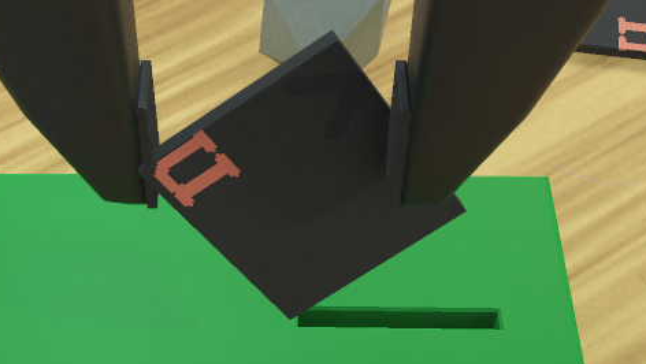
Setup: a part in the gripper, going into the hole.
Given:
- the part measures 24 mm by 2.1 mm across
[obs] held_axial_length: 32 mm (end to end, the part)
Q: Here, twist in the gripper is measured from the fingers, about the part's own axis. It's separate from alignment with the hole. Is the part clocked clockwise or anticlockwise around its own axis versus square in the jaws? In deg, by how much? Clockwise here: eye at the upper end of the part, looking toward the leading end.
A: anticlockwise, 19°
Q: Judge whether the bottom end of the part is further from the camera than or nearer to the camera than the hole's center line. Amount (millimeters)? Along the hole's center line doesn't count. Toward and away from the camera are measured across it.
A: further, 0.1 mm
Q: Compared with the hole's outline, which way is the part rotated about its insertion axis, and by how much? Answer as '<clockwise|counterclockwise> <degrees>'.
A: counterclockwise 19
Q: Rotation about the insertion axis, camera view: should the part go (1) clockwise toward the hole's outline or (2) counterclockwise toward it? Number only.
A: 1
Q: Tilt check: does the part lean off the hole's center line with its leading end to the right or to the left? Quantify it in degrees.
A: right, 29°
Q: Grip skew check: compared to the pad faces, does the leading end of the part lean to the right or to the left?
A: right
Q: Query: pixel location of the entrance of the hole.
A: [397, 318]
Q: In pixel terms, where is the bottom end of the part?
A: [374, 261]
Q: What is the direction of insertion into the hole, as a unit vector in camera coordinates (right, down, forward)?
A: [0.05, 0.67, 0.74]
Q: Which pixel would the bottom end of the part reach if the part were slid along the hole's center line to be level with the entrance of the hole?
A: [368, 313]
